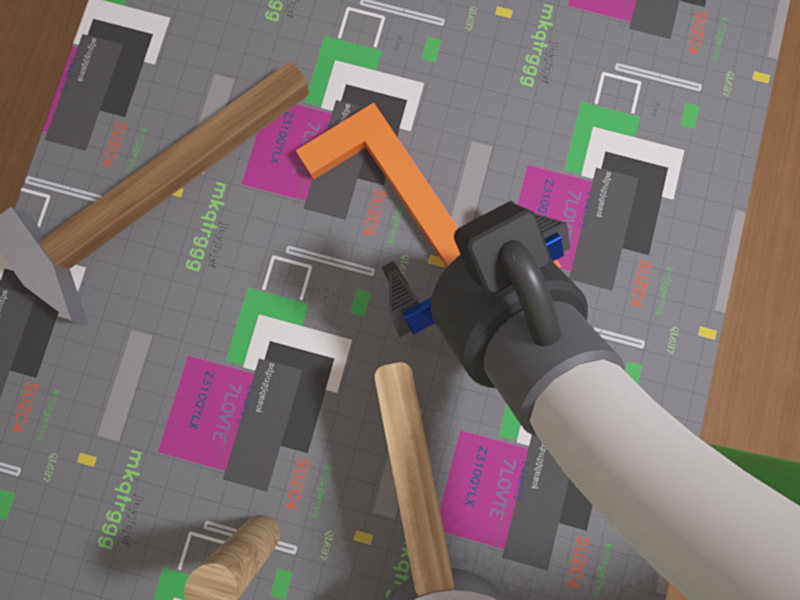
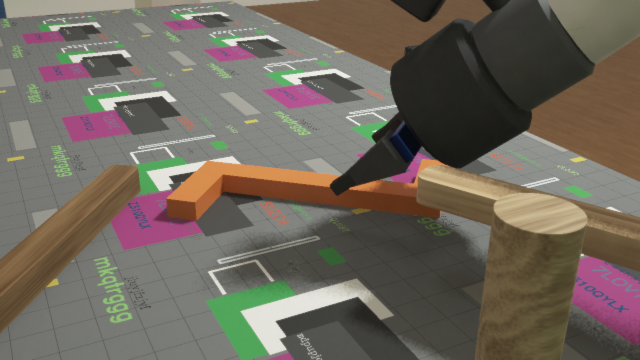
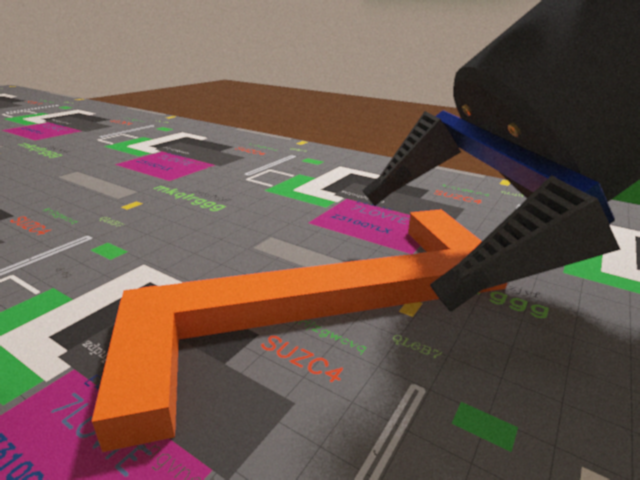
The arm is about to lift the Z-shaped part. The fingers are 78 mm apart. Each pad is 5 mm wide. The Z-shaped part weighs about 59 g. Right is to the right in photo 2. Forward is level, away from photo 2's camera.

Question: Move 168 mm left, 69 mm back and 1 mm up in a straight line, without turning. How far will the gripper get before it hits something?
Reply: All the way
